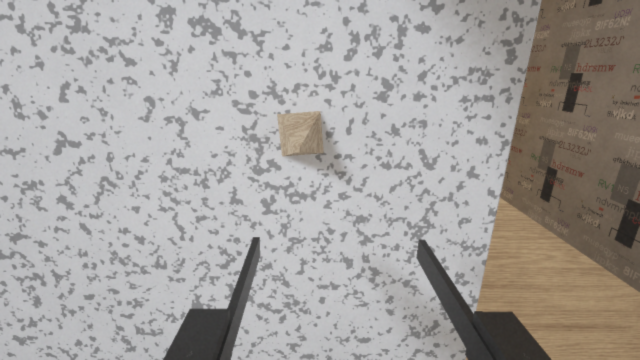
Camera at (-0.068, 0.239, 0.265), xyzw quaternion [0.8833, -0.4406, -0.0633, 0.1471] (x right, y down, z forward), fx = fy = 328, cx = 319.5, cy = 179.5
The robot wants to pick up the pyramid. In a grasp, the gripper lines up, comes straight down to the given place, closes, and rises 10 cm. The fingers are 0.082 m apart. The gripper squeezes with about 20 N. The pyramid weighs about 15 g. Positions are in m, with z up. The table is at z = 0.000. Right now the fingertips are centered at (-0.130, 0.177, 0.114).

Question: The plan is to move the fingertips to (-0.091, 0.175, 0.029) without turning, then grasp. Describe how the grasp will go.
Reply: A finger hits the pyramid on the way in.
